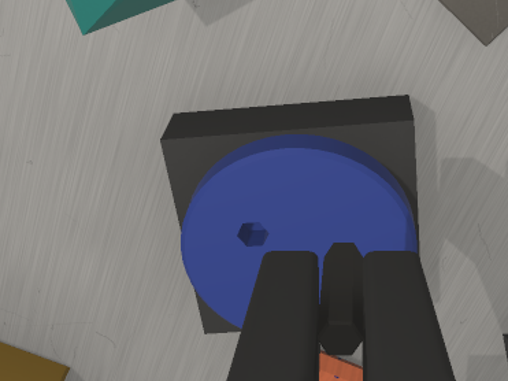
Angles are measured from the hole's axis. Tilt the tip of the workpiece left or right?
Left

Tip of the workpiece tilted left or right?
Right

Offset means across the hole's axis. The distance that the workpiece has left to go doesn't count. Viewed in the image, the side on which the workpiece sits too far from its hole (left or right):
Right

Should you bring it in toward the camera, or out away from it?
Out away from it

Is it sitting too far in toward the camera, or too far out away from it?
Too far in toward the camera

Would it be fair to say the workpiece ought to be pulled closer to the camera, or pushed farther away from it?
pushed

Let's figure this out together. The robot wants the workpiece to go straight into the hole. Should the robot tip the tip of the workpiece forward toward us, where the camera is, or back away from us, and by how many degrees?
Forward toward us, 5 degrees.
